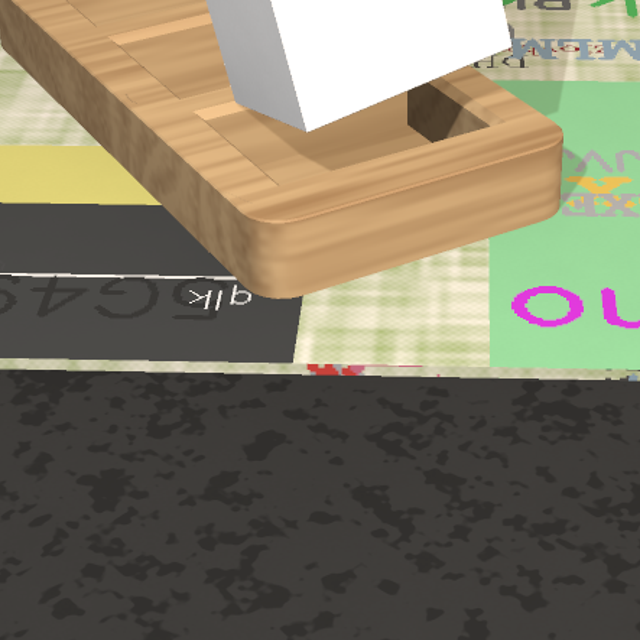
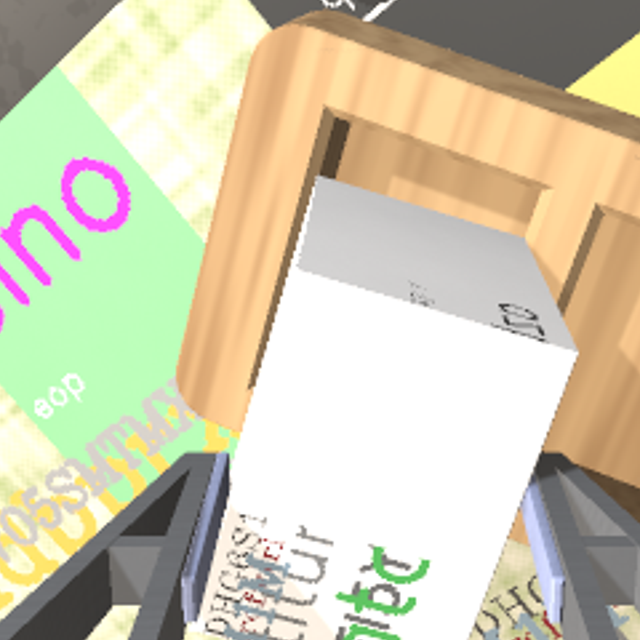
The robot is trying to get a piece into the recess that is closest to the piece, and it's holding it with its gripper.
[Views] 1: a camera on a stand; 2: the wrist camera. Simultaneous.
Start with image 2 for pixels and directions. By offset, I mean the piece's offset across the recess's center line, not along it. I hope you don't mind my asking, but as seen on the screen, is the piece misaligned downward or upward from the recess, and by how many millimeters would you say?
Downward, 7 mm

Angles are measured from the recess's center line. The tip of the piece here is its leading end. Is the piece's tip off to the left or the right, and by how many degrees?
The left, 14°

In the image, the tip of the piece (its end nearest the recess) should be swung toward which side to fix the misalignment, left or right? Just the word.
right

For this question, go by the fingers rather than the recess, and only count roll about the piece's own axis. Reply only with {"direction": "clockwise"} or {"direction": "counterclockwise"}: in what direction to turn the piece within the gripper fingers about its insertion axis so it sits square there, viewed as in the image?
{"direction": "counterclockwise"}

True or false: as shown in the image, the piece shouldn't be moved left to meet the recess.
True

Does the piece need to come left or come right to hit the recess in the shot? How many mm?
Right, 1 mm

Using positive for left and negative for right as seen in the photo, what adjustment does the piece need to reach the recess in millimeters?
-1 mm

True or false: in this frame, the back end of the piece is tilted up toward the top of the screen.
True
